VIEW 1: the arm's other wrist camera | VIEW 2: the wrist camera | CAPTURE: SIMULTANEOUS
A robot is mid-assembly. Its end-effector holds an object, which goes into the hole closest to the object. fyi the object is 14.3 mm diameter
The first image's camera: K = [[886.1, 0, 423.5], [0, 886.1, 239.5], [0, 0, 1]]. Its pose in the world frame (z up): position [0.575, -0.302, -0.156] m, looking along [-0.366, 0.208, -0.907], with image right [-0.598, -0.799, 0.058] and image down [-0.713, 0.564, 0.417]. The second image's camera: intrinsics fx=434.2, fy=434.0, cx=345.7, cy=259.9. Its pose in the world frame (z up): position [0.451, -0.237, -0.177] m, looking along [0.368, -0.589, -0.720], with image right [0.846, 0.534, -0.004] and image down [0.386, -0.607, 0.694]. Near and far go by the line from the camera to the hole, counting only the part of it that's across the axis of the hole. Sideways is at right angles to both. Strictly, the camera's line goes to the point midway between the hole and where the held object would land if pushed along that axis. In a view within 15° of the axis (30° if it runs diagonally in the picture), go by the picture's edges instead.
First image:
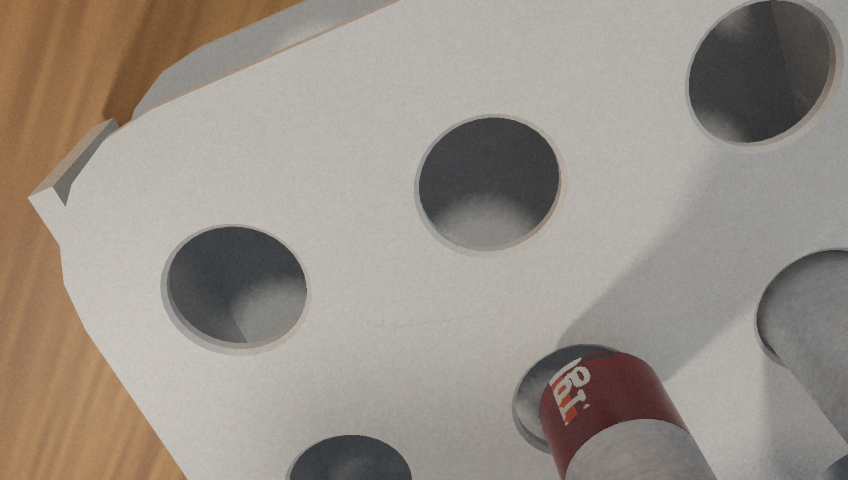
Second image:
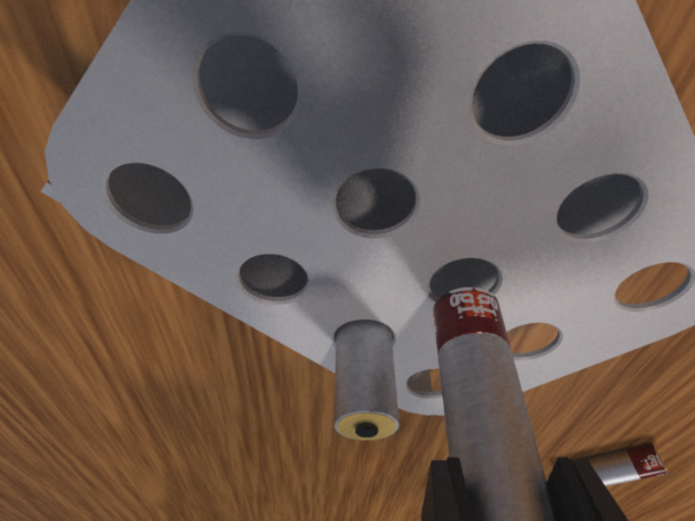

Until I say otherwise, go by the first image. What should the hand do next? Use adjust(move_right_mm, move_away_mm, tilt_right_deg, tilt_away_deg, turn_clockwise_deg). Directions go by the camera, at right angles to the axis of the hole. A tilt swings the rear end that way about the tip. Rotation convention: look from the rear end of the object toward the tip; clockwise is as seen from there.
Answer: adjust(-2.2, 2.3, -2, -3, 0)
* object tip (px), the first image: (599, 401)
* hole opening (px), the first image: (579, 402)
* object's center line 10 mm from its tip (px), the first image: (626, 460)
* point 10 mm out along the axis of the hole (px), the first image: (599, 455)
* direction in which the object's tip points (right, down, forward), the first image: [-0.10, -0.45, 0.89]
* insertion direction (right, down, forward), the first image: [-0.06, -0.42, 0.91]
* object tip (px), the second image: (465, 308)
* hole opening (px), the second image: (464, 284)
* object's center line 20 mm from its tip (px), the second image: (480, 389)
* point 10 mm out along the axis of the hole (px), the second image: (473, 320)
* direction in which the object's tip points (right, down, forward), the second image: [0.06, -0.68, 0.73]
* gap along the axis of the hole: 0.41 cm
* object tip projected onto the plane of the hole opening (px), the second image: (461, 294)
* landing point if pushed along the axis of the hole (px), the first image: (591, 381)
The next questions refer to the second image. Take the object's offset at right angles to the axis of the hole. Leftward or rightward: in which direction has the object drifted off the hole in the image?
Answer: Leftward
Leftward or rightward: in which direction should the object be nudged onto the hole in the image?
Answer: Rightward
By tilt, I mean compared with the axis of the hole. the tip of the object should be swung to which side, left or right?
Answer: left
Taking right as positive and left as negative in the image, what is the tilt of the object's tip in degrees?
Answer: 3°
